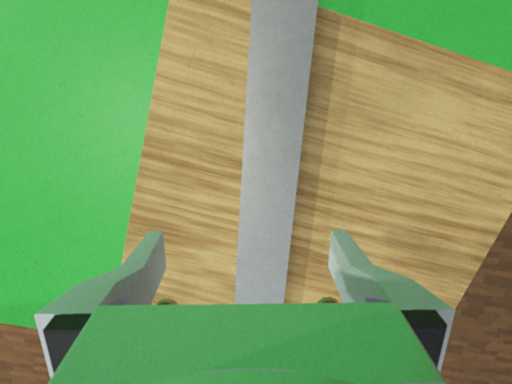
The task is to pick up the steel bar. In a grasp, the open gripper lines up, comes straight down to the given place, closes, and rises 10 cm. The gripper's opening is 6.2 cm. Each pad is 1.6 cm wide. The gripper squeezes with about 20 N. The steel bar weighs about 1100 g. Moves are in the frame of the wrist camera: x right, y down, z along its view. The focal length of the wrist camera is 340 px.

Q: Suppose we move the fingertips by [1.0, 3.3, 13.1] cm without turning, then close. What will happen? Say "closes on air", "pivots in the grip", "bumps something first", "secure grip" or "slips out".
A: pivots in the grip

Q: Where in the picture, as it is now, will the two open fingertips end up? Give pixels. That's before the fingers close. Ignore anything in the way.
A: [224, 263] and [305, 263]

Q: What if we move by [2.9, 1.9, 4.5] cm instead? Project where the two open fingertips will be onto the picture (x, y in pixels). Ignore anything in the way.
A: [245, 271] and [366, 270]

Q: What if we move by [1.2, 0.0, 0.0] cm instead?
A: [196, 249] and [360, 248]

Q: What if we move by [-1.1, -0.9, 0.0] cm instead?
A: [134, 226] and [299, 225]
